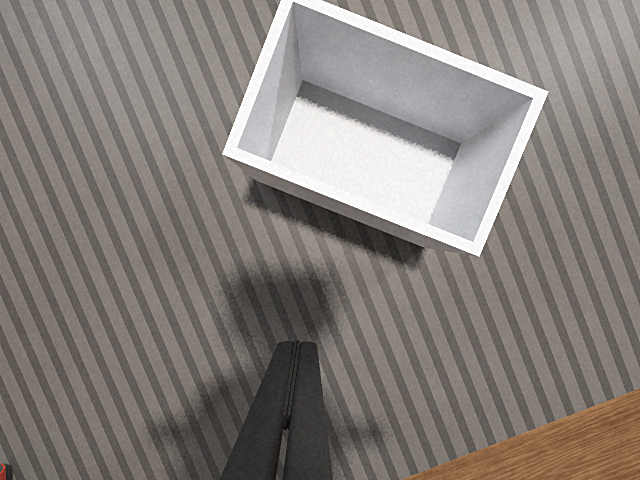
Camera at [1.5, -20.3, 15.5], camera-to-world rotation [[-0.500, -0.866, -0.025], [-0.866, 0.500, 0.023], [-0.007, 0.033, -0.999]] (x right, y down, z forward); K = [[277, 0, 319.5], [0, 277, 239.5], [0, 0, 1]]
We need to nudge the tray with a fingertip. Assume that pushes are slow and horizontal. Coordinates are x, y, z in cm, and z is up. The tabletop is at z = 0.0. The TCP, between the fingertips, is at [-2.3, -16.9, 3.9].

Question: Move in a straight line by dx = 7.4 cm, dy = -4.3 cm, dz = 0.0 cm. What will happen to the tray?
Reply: It slides, and turns clockwise by about 20° (seen from above).
